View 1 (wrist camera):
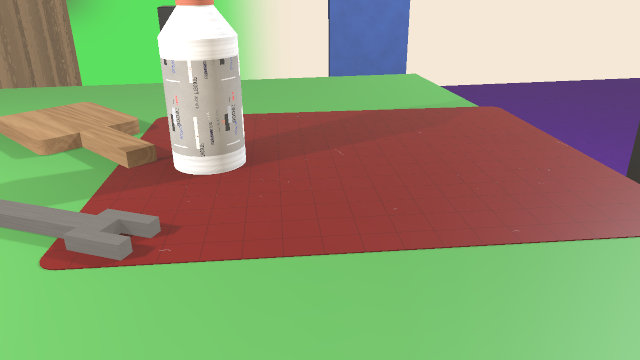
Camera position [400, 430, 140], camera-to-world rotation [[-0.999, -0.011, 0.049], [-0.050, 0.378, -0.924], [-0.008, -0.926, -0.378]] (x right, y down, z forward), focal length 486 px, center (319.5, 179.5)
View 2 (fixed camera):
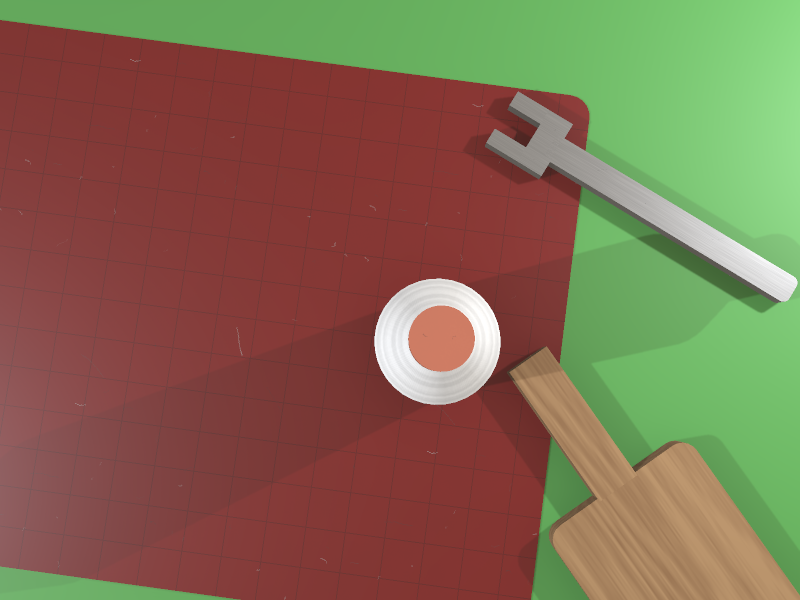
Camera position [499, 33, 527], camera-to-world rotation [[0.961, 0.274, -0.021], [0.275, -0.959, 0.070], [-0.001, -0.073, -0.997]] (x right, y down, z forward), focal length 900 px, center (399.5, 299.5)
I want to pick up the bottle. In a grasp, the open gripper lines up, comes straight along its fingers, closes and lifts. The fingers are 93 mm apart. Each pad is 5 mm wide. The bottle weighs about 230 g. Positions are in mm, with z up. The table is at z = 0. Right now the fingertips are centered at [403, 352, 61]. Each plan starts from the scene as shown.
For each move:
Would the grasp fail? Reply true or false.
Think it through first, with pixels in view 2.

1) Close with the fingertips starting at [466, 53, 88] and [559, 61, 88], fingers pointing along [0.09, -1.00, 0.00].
Open fingertips: [347, 307] and [534, 344]
Their height above the table: 88 mm
Way in: clear.
The fingers overlap it by 22 mm from their tips.
Width at the pads: 56 mm
Once gripped, the pads press on it about 15° from head-on.
Weight: about 230 g
Center of mass: [434, 343]
The pads can hold that.
Answer: false

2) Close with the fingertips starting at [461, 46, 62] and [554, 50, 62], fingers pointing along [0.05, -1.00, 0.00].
Open fingertips: [336, 321] and [511, 363]
Their height above the table: 62 mm
Way in: clear.
The fingers overlap it by 30 mm from their tips.
Width at the pads: 59 mm
Once gripped, the pads press on it head-on.
Weight: about 230 g
Center of mass: [434, 343]
The pads can hold that.
Answer: false

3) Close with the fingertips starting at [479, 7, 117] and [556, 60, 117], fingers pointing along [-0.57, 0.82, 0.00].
Open fingertips: [343, 409] and [536, 342]
Their height above the table: 117 mm
Way in: clear.
The fingers overlap it by 6 mm from their tips.
They meet a corner or a slope.
That's too steep for friction to hold.
Answer: true
